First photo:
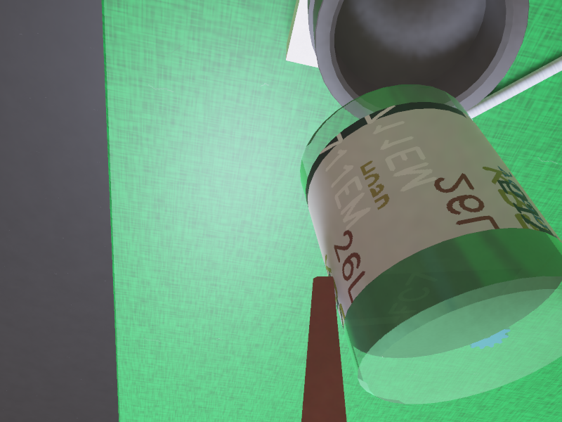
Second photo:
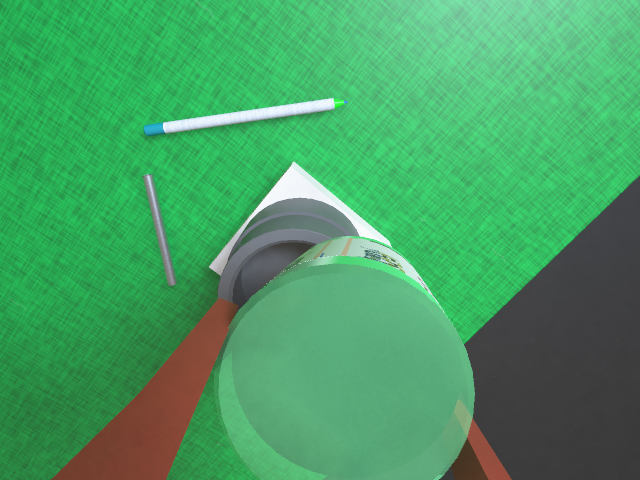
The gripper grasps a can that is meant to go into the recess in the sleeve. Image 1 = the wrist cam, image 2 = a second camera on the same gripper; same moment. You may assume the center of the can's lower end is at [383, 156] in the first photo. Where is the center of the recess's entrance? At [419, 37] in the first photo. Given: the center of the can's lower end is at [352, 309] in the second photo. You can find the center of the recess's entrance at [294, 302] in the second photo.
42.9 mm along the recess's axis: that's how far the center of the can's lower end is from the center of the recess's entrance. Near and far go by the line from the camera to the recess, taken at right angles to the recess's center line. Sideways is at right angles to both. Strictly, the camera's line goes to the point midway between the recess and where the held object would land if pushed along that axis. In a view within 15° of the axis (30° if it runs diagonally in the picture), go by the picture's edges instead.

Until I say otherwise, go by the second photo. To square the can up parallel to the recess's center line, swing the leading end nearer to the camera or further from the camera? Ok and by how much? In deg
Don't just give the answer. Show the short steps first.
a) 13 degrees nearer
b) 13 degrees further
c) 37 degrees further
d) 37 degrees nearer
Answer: Leading end at [352, 309]
50 mm back along its center line: [345, 351]
If it were straight, that would be at [361, 383]
The difference has a component of 29.3 px nearer to the camera
At about 2.69 px/mm, that's 29.3 / 2.69 = 10.9 mm
Its rear end leans asin(10.9 / 50) = 13° that way, so its leading end points further from the camera
=> a
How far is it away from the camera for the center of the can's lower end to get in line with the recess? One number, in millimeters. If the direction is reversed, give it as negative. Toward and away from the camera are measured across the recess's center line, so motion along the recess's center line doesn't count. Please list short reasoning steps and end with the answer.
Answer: The second photo: leading end at [352, 309], recess at [294, 302]
The first photo: leading end at [383, 156], recess at [419, 37]
Let g be the gap along the axis, d the offset away from the second photo's camera, and s the offset to the right in the second photo
s ≈ 28.0 mm
In the second photo it looks -0.8 mm out along the axis: 0.46 g + 0.88 d - 0.12 s = -0.8
In the first photo it looks 29.1 mm out along the axis: 0.39 g - 0.9 d - 0.19 s = 29.1
Solving: g = 43.0 mm, d = -19.6 mm
=> 19.6
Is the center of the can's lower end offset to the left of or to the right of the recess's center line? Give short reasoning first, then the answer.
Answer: Leading end at [352, 309], recess at [294, 302]
Gap along the axis ≈ 42.9 mm
Pushed straight in, it lands at [347, 271]
Its miss has a component of 51.9 px to the right
Scale that way ≈ 1.85 px/mm
Offset = 51.9 / 1.85 = 28.1 mm
=> Right
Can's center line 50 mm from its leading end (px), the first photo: [434, 263]
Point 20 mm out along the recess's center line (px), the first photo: [430, 56]
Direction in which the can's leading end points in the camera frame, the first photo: [-0.17, -0.72, 0.67]
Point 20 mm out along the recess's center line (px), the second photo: [291, 320]
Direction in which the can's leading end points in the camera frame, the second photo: [0.10, -0.09, 0.99]
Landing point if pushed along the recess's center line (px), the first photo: [369, 105]
